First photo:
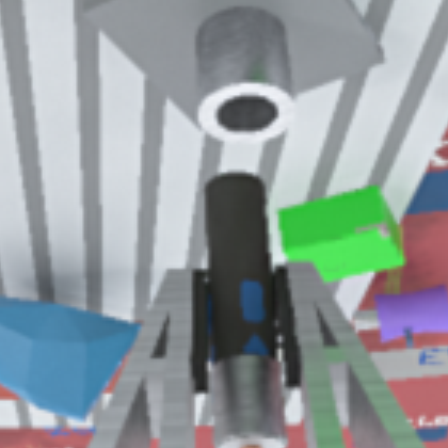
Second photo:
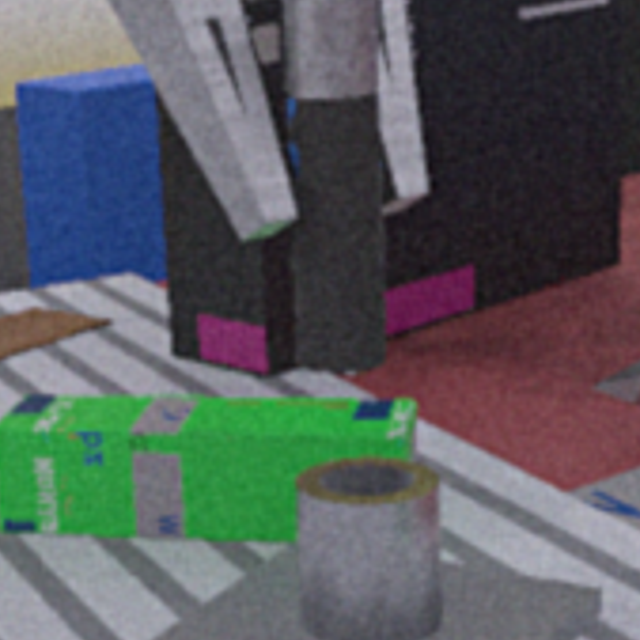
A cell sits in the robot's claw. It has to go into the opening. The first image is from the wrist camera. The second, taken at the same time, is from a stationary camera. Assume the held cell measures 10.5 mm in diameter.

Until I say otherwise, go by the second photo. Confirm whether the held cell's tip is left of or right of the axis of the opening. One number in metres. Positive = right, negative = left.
-0.0025

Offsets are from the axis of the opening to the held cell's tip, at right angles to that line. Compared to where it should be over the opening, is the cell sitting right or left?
left

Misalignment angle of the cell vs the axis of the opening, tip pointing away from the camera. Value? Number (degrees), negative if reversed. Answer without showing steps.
-0.1
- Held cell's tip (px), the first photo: [234, 186]
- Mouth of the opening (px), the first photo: [246, 114]
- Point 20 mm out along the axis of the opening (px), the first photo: [254, 208]
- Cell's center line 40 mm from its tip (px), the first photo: [249, 420]
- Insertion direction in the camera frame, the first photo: [-0.05, -0.80, 0.60]
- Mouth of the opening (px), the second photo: [367, 480]
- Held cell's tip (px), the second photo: [342, 363]
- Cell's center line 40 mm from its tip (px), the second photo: [330, 25]
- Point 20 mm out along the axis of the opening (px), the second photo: [362, 322]
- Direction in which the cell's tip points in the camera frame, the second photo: [0.07, 0.96, 0.28]
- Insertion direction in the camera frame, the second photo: [0.07, 0.96, 0.28]
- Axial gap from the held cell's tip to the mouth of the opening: 0.0154 m
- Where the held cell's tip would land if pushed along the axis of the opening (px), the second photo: [346, 485]
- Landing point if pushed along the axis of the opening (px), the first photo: [229, 115]
